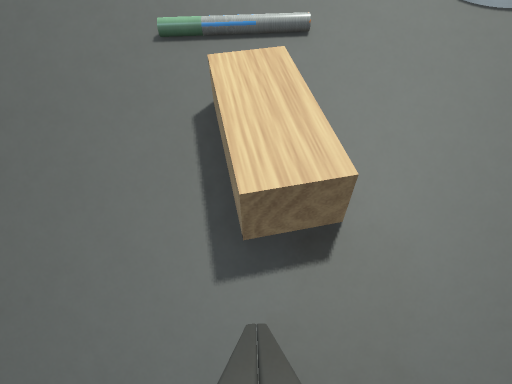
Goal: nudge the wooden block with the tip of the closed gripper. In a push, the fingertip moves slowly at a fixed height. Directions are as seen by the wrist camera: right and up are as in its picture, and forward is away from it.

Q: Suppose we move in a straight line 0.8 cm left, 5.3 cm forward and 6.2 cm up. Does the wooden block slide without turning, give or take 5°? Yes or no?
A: No

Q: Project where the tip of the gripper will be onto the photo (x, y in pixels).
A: (239, 156)

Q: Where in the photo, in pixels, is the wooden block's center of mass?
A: (266, 128)

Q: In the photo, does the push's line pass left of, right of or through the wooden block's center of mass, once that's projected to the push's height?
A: Left of it
